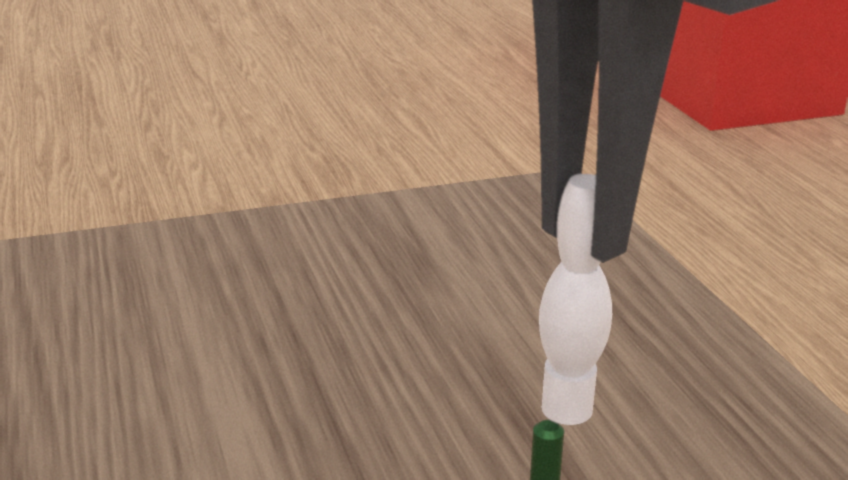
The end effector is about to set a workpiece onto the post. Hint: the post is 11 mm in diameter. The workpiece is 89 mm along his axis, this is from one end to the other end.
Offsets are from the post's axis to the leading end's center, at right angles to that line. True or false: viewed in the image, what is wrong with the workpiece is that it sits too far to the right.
True
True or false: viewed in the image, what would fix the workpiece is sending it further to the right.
False
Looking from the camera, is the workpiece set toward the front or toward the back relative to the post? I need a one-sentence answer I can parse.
It is set toward the back.
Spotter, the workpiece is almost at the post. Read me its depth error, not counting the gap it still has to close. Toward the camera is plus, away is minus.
-4.2 mm
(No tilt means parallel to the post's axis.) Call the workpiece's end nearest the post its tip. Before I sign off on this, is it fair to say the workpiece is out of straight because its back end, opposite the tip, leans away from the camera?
No
